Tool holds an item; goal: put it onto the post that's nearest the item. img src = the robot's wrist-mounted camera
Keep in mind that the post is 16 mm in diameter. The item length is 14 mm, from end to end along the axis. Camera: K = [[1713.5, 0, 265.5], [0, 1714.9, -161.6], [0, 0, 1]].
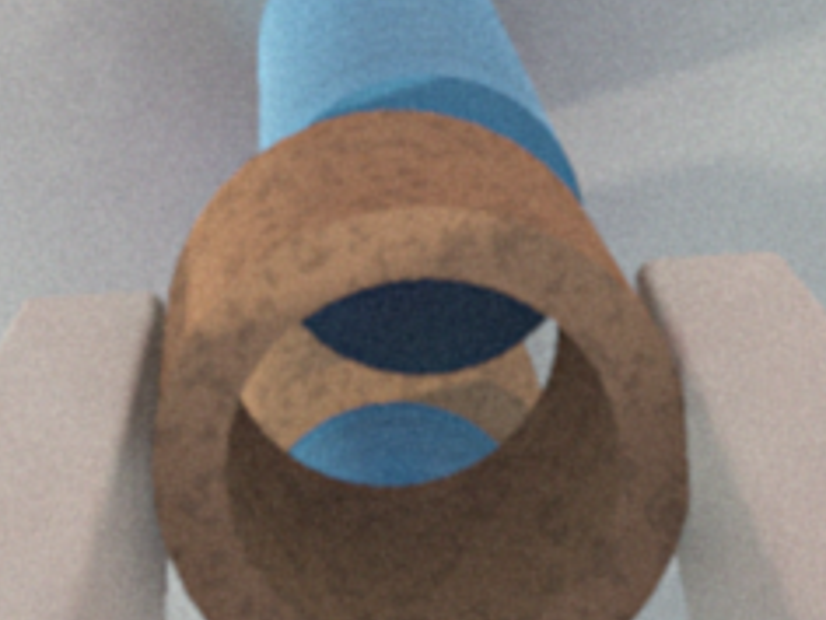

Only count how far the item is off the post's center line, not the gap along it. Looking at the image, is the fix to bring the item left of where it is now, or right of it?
The fix is to bring it right.
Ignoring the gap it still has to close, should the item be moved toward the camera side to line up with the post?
Yes
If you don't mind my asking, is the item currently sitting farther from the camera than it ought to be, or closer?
farther
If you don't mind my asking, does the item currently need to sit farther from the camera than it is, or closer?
closer
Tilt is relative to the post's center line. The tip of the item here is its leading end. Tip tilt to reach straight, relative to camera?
4° toward the camera.
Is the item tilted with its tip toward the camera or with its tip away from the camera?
It's tilted 4° with its tip away from the camera.
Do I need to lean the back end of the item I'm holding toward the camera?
No.
